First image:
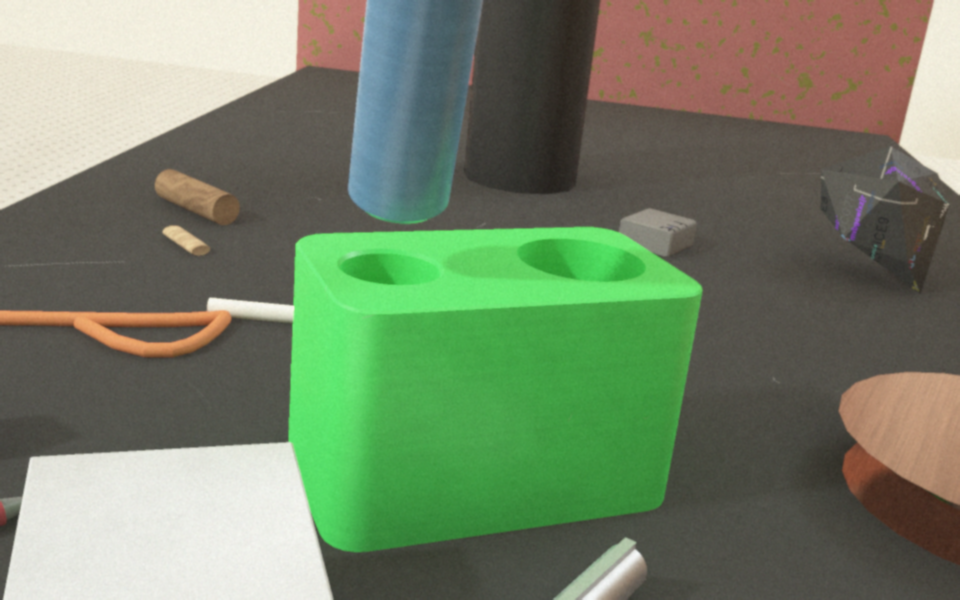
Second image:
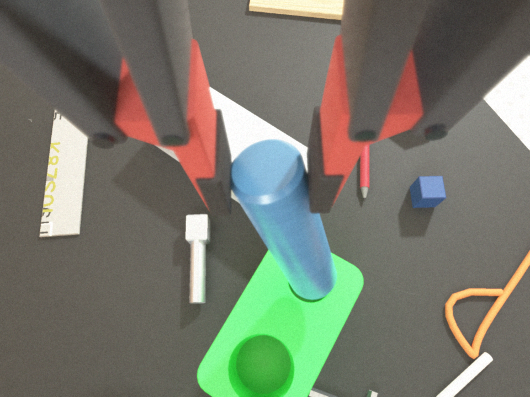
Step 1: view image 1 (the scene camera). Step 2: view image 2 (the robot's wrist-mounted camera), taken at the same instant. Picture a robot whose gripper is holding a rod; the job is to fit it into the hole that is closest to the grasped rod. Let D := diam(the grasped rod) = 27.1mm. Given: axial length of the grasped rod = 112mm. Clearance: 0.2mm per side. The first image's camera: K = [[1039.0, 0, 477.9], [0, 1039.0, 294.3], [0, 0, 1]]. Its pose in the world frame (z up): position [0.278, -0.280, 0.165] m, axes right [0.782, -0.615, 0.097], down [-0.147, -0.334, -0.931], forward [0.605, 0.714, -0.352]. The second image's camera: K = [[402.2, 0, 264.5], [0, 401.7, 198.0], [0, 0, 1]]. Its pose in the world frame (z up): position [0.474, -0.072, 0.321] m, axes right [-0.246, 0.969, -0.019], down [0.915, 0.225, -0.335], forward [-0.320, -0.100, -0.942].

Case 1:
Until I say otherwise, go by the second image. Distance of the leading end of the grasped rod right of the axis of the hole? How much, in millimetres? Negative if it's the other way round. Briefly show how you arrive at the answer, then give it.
Tip at (313, 277), hole at (310, 279)
Gap along the axis ≈ 18.9 mm
Pushed straight in, it lands at (310, 281)
Its miss has a component of 0.3 px right
Scale that way ≈ 1.62 px/mm
Offset = 0.3 / 1.62 = 0.2 mm
Final answer: +0.2
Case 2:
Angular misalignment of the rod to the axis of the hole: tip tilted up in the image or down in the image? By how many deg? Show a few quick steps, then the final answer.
Tip at (313, 277)
50 mm back along its center line: (297, 241)
If it were straight, that would be at (323, 260)
The difference has a component of 20.4 px up in the image
At about 2.13 px/mm, that's 20.4 / 2.13 = 9.6 mm
Its top leans asin(9.6 / 50) = 11° that way, so its tip points down in the image
Final answer: Down, 11 degrees
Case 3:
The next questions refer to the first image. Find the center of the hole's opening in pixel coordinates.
(390, 266)
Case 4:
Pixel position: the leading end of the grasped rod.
(398, 198)
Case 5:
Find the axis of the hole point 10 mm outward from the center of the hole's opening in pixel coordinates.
(393, 231)
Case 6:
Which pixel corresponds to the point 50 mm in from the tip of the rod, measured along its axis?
(421, 25)
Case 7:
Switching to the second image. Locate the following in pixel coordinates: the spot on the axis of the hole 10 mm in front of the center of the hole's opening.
(311, 277)
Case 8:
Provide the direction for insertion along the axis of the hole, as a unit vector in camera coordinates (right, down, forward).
[0.02, 0.33, 0.94]
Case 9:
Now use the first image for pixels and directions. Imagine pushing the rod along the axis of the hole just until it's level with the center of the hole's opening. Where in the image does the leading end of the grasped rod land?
(393, 265)
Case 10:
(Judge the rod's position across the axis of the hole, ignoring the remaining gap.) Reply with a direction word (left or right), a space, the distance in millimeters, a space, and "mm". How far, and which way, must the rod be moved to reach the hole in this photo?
left 0.6 mm
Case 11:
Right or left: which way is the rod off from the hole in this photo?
It's off to the right.
